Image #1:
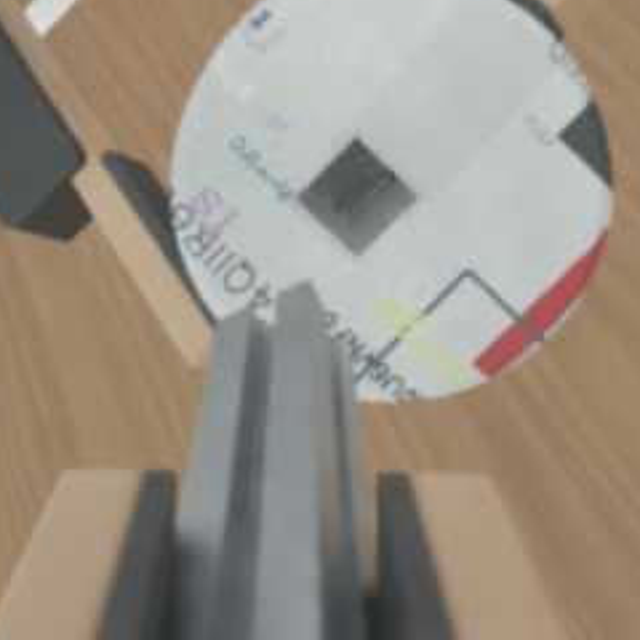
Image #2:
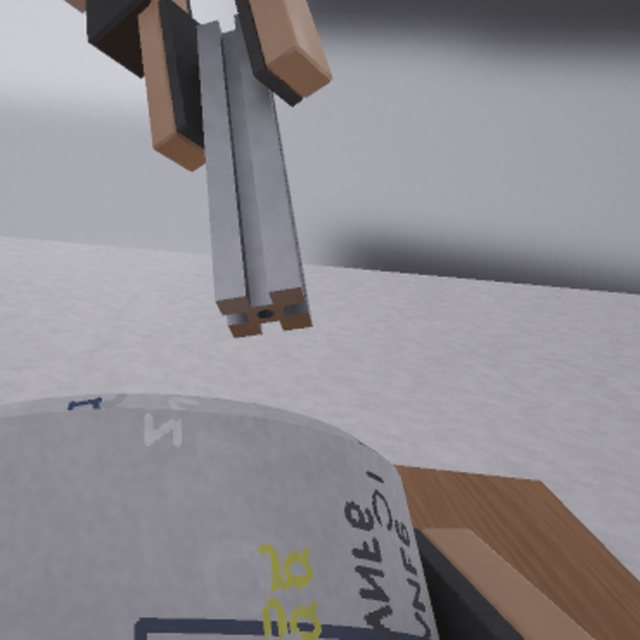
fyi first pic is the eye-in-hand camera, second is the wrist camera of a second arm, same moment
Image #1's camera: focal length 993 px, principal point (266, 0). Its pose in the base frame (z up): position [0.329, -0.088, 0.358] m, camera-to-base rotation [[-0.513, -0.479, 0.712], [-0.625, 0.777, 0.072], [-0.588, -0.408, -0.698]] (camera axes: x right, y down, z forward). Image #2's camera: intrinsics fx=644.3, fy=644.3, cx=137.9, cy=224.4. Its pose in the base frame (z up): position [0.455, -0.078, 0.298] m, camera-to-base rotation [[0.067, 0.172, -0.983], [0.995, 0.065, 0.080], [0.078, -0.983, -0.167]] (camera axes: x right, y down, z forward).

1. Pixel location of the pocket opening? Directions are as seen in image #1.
(357, 200)
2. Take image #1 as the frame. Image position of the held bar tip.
(285, 343)
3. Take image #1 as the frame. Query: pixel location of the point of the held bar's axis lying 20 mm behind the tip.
(282, 452)
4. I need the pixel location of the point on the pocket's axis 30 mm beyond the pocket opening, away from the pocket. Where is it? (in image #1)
(381, 295)
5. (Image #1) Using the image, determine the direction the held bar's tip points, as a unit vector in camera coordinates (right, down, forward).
[0.03, -0.08, 1.00]
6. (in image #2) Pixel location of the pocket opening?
(169, 479)
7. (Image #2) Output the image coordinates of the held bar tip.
(265, 314)
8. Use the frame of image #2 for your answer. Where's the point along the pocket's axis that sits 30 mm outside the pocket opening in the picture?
(163, 242)
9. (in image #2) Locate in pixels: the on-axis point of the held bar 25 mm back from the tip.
(247, 162)
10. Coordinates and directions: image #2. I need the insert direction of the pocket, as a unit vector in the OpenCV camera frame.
[0.00, 0.79, -0.61]
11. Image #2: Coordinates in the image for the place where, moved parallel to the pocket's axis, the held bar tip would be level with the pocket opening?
(287, 480)
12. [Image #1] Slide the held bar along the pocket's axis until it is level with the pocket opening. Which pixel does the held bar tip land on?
(286, 274)
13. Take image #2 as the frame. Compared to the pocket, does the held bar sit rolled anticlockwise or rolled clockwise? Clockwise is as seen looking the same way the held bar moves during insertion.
Clockwise
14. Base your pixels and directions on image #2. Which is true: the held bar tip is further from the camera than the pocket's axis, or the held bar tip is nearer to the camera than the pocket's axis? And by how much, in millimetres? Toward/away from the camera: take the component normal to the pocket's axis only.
1.9 mm further
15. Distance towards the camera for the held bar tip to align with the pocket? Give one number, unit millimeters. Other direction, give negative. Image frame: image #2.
1.9
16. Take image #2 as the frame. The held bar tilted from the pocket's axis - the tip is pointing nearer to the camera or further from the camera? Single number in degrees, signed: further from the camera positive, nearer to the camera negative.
0
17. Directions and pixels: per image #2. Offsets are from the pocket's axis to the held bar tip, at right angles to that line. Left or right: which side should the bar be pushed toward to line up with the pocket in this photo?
left
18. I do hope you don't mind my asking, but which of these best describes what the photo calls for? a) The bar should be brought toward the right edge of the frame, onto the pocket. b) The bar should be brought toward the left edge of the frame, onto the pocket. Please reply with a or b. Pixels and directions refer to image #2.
b
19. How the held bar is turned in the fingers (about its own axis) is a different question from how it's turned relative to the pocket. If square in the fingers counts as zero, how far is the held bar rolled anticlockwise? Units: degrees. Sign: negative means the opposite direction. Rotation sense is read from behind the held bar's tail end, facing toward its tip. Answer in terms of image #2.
26
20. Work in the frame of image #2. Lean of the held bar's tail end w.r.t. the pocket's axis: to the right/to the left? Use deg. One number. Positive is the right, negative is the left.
1
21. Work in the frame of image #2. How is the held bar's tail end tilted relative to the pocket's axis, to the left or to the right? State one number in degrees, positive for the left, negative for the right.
-1
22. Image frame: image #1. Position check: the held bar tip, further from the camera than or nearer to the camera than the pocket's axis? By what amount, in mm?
7.9 mm further
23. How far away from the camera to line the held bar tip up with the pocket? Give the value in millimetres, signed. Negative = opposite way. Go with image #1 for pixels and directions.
-7.9
